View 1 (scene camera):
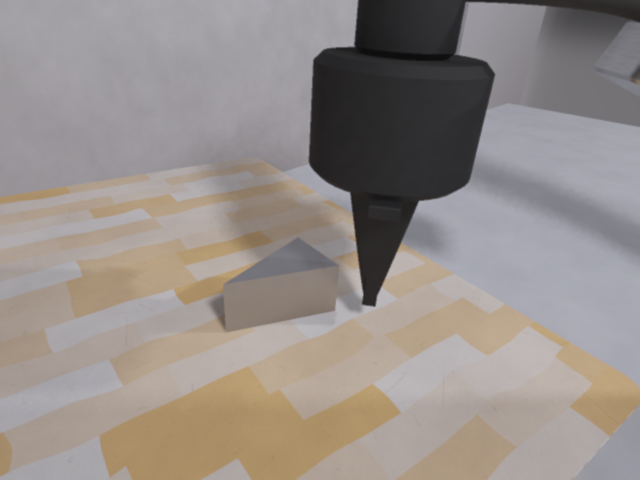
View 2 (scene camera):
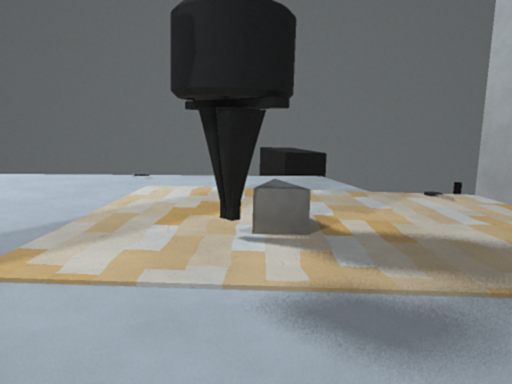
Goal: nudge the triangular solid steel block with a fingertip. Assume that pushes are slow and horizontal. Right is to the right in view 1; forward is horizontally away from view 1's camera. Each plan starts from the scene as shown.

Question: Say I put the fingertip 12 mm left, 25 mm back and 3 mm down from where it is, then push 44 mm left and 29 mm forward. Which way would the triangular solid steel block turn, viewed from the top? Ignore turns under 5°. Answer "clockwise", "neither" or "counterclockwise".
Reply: clockwise

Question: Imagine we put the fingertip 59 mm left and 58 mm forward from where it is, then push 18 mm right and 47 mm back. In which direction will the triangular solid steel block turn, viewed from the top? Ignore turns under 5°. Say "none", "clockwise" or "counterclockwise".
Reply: clockwise

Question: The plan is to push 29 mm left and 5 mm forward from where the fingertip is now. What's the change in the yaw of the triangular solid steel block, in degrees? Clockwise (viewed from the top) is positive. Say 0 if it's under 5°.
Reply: 0

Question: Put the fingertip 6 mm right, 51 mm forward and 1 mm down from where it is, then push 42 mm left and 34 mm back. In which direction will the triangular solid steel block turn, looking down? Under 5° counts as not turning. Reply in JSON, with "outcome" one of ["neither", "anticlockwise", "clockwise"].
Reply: {"outcome": "neither"}

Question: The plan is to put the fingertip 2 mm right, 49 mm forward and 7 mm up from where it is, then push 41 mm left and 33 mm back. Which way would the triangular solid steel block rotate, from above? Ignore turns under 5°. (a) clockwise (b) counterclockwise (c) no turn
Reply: c

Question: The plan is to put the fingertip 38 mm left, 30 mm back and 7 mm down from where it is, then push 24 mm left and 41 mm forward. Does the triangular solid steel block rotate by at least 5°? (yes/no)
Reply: yes
